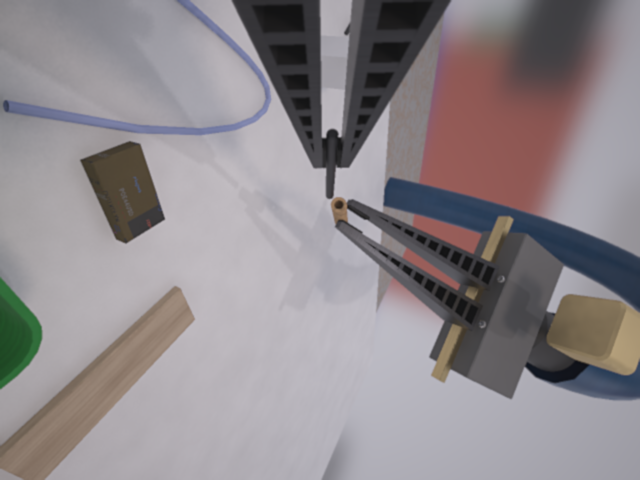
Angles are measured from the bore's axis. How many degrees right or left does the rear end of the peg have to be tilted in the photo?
5° left.

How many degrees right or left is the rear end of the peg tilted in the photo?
5° right.

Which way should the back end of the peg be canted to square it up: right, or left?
It should be canted left.

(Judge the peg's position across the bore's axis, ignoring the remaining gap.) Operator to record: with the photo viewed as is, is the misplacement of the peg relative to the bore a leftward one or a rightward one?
Leftward

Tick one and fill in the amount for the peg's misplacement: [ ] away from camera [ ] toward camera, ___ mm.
Away from camera, 4.7 mm

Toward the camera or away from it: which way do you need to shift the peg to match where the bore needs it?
Toward
